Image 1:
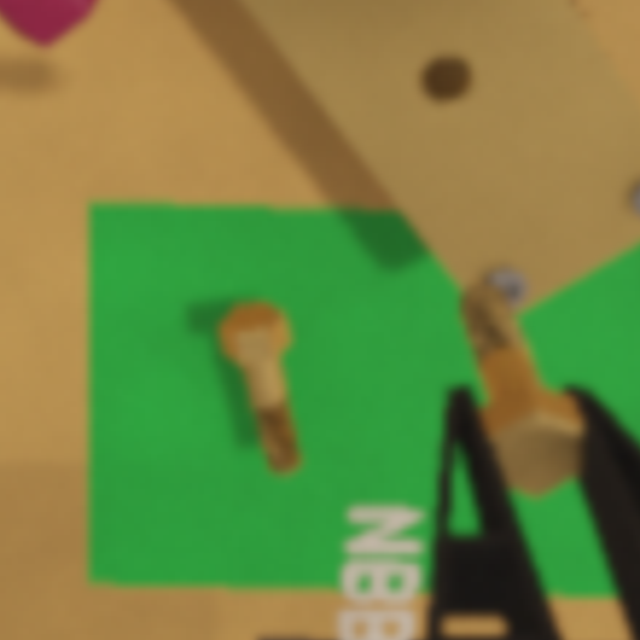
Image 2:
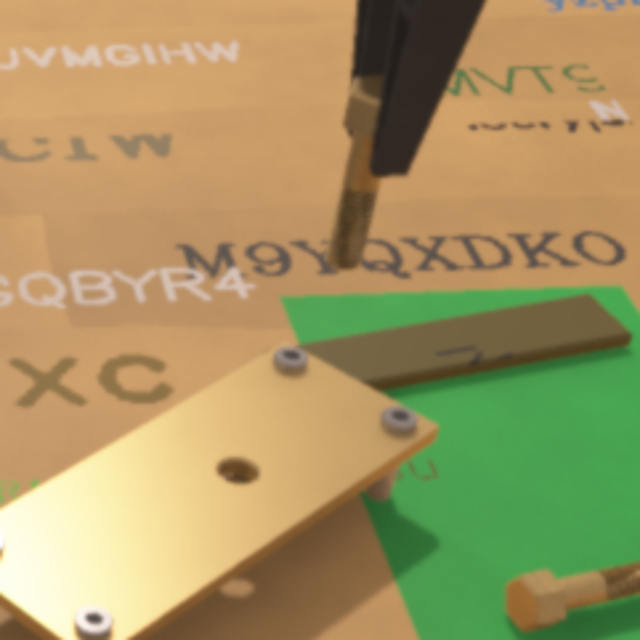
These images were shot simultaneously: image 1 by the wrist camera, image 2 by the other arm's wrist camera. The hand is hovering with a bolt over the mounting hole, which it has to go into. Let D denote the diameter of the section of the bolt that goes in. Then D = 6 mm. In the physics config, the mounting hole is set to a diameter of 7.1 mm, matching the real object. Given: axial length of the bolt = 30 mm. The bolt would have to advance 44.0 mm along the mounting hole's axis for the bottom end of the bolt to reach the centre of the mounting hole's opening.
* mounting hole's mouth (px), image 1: (446, 81)
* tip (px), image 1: (482, 301)
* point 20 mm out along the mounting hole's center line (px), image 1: (467, 141)
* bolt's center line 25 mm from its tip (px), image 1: (528, 430)
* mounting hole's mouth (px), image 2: (238, 470)
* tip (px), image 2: (342, 262)
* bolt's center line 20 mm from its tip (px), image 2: (369, 147)
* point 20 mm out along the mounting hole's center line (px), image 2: (257, 381)
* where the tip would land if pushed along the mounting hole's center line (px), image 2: (290, 471)
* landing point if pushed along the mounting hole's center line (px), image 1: (434, 142)
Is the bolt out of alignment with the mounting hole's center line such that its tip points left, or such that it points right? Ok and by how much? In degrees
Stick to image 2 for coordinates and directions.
0°
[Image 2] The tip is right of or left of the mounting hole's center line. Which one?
right
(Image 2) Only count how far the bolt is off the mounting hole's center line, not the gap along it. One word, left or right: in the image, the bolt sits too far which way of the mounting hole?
right
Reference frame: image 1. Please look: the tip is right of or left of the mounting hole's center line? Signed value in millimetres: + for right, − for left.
-4.3
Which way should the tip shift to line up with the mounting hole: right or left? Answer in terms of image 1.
right
